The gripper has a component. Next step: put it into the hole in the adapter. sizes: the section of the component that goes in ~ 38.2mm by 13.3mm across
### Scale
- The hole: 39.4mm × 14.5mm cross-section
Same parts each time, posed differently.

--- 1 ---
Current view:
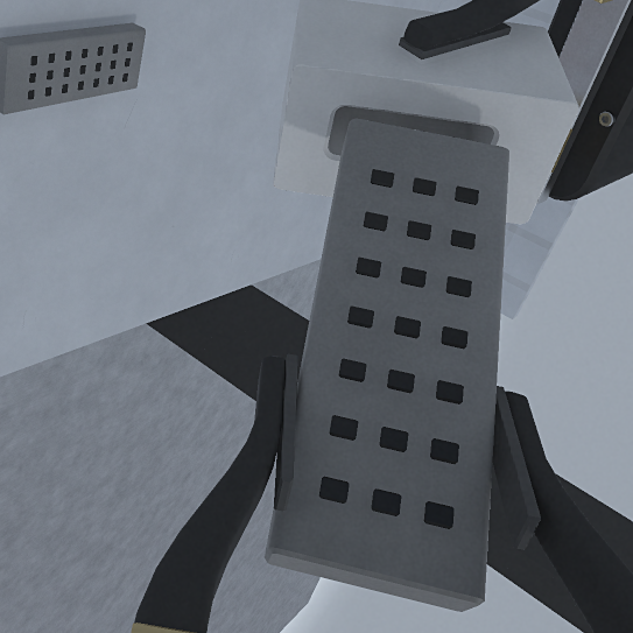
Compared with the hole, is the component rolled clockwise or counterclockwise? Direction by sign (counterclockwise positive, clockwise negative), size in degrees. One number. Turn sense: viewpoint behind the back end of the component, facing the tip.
0
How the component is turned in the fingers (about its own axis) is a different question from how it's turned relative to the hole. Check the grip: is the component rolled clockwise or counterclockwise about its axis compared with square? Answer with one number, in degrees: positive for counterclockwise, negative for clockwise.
1
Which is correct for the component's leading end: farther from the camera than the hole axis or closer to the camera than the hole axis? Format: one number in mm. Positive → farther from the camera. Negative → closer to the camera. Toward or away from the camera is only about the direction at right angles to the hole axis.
-1.2
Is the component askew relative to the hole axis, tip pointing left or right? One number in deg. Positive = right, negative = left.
10
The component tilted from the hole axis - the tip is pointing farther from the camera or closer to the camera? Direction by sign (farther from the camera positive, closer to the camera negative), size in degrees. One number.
-15
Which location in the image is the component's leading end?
(423, 147)
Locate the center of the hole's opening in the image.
(409, 143)
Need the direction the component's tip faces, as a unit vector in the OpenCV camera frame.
[0.23, -0.84, 0.49]

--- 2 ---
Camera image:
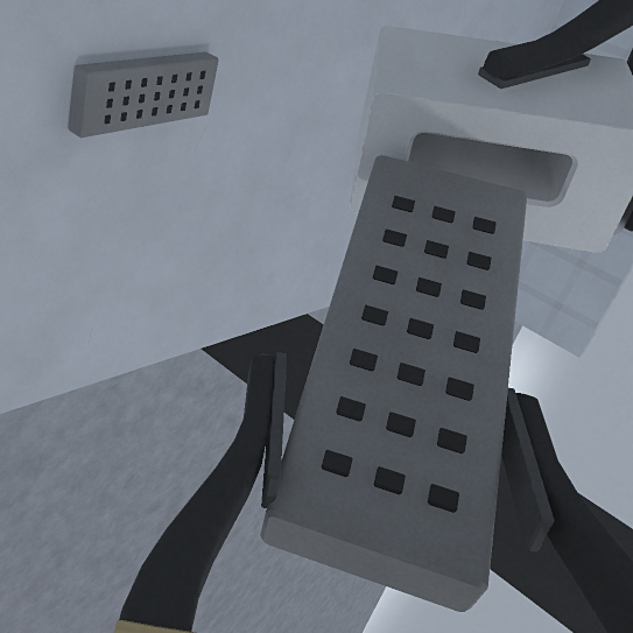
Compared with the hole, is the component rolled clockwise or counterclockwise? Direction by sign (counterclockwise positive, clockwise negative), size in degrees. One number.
-2
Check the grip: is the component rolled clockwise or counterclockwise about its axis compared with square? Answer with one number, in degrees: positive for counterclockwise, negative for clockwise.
1
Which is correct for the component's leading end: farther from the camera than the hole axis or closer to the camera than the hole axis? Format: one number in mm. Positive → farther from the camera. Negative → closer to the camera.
1.6
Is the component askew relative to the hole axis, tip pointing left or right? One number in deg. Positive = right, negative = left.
9
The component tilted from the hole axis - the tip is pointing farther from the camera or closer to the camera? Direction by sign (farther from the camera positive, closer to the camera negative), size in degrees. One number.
-5
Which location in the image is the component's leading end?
(444, 190)
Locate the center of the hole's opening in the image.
(486, 169)
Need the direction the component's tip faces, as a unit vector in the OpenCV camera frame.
[0.32, -0.69, 0.65]

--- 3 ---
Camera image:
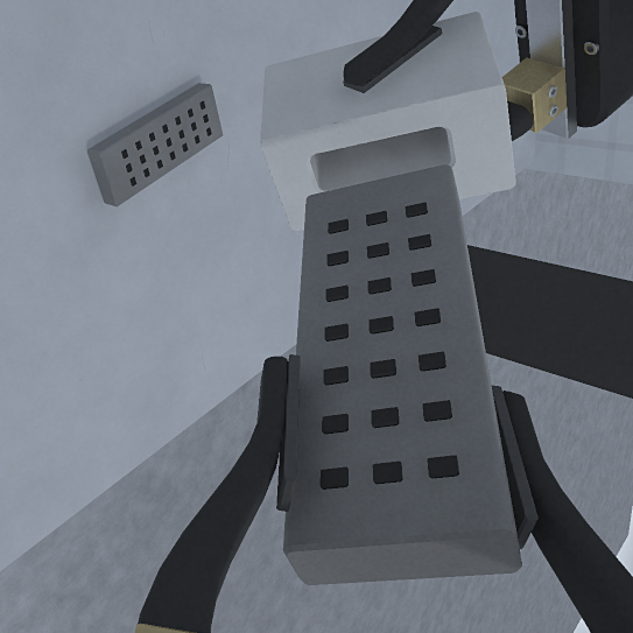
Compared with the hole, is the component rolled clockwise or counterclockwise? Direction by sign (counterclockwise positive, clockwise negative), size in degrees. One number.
2
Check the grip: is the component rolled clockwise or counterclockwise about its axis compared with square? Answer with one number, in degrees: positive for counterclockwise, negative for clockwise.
26
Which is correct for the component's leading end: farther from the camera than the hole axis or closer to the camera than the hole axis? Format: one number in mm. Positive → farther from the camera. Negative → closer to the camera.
-7.1
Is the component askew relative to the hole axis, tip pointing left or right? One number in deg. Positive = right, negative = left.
2
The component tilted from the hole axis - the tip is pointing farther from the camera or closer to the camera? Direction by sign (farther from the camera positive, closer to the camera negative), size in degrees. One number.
4
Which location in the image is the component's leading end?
(381, 198)
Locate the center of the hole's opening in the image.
(380, 162)
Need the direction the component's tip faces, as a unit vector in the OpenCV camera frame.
[0.13, -0.66, 0.74]

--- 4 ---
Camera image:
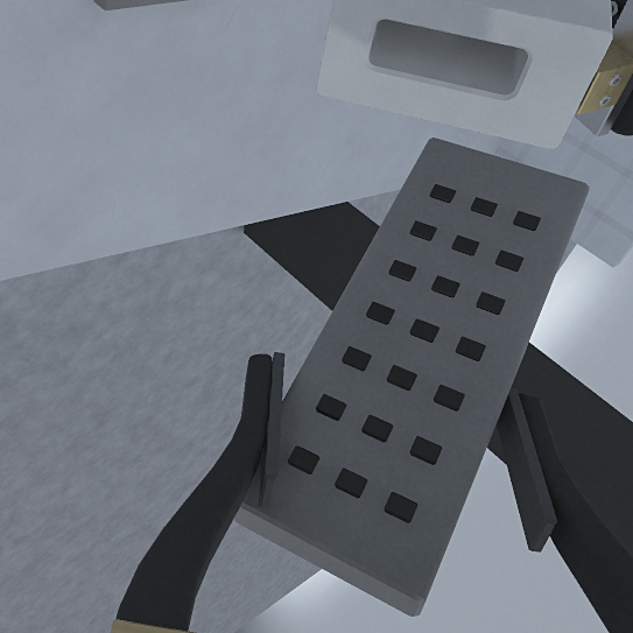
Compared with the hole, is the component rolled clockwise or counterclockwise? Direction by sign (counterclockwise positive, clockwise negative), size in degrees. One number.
7
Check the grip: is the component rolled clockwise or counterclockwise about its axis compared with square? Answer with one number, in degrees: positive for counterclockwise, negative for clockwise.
10
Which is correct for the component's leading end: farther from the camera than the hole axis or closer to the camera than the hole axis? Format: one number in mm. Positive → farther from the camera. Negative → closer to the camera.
11.4
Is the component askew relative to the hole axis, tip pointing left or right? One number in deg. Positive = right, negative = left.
14
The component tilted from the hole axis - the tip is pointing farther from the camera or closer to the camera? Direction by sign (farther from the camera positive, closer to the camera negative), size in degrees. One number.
-7
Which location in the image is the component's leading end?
(503, 176)
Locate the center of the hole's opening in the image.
(445, 59)
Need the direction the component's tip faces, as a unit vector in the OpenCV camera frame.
[0.50, -0.73, 0.47]

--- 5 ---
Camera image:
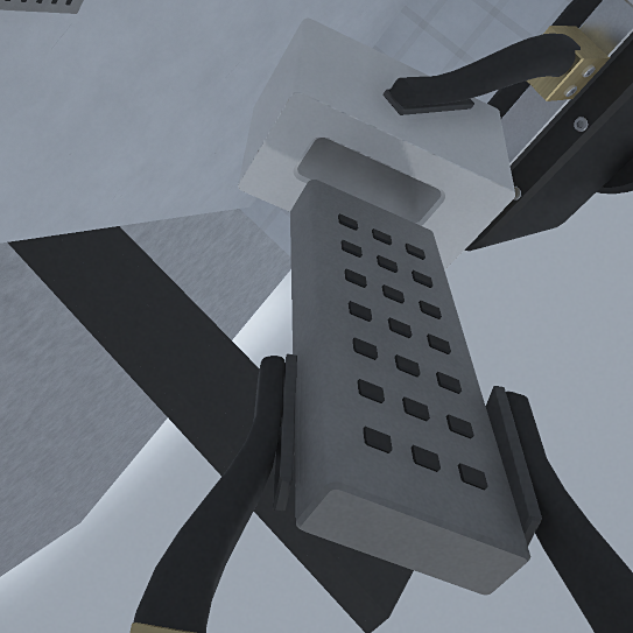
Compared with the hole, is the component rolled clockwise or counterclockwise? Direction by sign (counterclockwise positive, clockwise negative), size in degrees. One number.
0
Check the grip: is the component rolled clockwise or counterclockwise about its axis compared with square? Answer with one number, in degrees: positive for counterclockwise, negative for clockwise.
-18
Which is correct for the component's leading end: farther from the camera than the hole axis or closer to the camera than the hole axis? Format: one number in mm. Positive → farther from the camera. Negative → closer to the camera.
3.7
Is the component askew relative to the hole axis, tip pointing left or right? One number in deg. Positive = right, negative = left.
-6
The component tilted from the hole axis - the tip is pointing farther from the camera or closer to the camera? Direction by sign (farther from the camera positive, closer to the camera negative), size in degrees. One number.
10
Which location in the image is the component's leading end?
(361, 222)
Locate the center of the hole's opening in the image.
(369, 184)
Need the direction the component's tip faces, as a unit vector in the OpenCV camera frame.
[0.07, -0.56, 0.83]

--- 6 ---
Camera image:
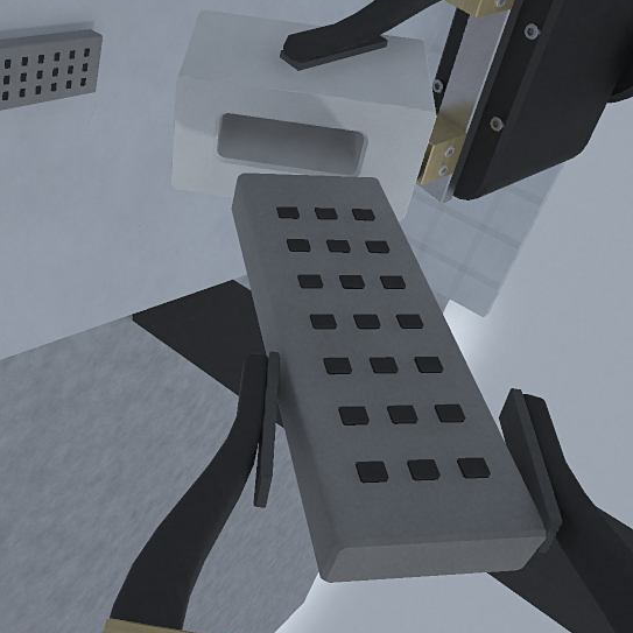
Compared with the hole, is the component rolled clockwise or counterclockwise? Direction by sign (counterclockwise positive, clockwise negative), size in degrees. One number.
-3
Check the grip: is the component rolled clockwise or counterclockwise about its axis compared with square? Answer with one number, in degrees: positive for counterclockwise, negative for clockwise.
-3
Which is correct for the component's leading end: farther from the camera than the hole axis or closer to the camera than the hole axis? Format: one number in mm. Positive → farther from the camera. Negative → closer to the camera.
4.8
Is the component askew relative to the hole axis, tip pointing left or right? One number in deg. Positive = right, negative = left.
-15
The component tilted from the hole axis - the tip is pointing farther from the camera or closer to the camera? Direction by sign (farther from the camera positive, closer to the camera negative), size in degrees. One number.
-1
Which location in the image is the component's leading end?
(304, 194)
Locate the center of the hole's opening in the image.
(288, 147)
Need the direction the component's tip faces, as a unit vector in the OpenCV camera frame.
[-0.13, -0.67, 0.73]

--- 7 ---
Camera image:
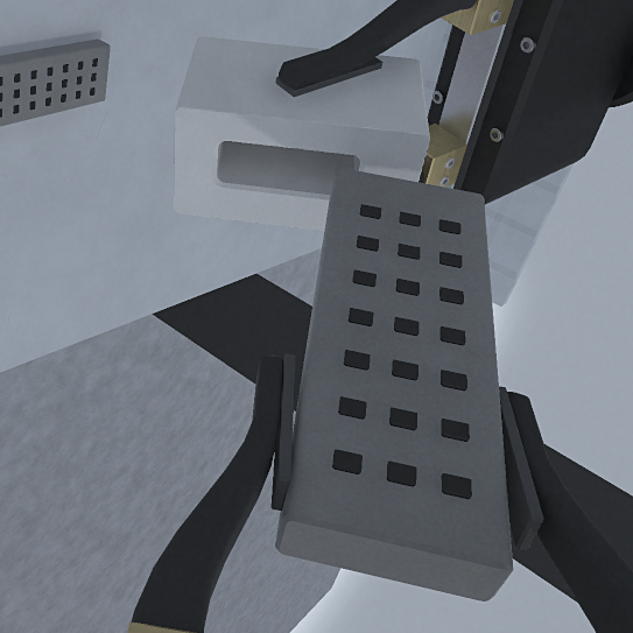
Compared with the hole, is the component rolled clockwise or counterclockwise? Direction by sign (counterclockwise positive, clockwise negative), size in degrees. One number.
-2
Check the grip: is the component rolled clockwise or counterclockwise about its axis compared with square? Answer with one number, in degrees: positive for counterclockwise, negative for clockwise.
0
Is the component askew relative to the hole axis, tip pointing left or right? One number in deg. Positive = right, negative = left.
4
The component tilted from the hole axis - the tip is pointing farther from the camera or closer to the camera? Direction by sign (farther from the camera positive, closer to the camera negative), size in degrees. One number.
1
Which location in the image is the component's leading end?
(404, 199)
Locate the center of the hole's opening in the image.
(286, 171)
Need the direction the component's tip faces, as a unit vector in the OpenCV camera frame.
[0.20, -0.66, 0.73]

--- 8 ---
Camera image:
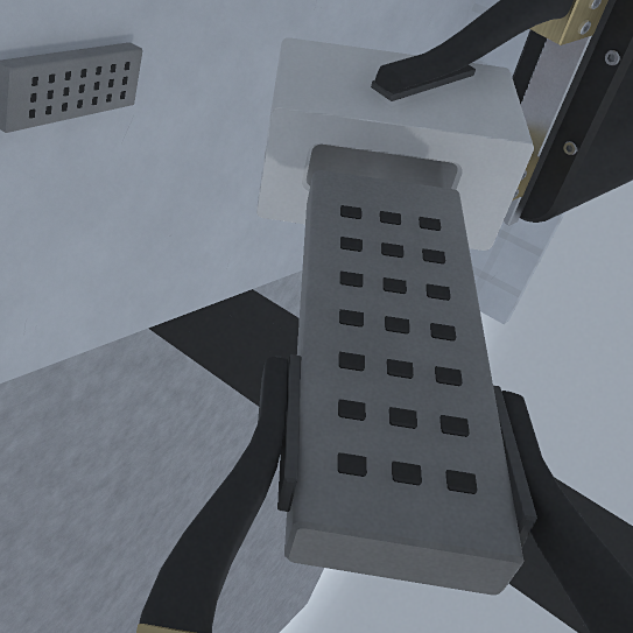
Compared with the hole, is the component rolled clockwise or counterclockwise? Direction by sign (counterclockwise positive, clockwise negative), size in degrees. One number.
0
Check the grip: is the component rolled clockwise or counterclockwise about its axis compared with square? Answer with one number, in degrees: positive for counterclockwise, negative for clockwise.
0
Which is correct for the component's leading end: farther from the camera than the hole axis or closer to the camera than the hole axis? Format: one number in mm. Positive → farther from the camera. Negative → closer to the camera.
0.0
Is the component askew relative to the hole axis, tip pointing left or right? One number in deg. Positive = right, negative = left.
0
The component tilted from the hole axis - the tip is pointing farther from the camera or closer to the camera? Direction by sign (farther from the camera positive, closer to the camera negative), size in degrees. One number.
0
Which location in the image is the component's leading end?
(381, 198)
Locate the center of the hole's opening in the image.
(380, 177)
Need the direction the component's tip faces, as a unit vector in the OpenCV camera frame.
[0.13, -0.66, 0.74]
